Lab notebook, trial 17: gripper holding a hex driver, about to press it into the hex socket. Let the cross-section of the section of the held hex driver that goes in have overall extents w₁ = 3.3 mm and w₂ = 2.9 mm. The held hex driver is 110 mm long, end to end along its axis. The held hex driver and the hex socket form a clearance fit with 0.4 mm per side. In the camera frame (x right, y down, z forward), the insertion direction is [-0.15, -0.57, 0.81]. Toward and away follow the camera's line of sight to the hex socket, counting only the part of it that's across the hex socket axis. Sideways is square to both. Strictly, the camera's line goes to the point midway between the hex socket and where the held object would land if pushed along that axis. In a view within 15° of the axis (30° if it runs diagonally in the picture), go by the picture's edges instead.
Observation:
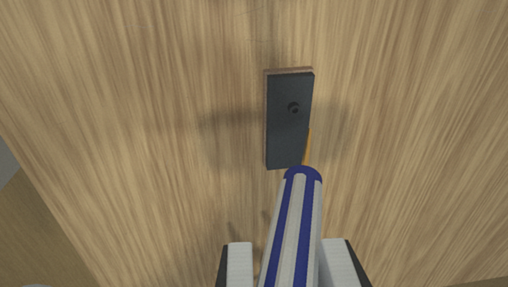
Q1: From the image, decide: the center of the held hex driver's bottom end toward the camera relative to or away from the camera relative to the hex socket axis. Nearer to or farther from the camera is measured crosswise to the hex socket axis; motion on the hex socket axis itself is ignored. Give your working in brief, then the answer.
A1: Tip at (309, 130), hex socket at (295, 110)
Gap along the axis ≈ 9.3 mm
Pushed straight in, it lands at (304, 122)
Its miss has a component of 14.8 px away from the camera
Scale that way ≈ 1.35 px/mm
Offset = 14.8 / 1.35 = 11.0 mm
Answer: away

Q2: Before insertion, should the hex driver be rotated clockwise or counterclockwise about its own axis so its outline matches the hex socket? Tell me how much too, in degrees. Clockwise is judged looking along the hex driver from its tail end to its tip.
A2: Hard to tell from this view: probably between 23° clockwise and 27° counterclockwise. I'd look again from closer, or from another side.

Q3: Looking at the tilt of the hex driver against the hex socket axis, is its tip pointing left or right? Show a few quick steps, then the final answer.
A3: Tip at (309, 130)
50 mm back along its center line: (301, 188)
If it were straight, that would be at (344, 189)
The difference has a component of 36.0 px left
At about 2.26 px/mm, that's 36.0 / 2.26 = 15.9 mm
Its tail end leans asin(15.9 / 50) = 19° that way, so its tip points right
Answer: right

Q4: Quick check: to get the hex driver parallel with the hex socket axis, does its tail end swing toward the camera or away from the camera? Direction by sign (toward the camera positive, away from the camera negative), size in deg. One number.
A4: -12

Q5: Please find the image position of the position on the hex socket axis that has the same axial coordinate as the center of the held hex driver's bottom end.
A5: (299, 118)
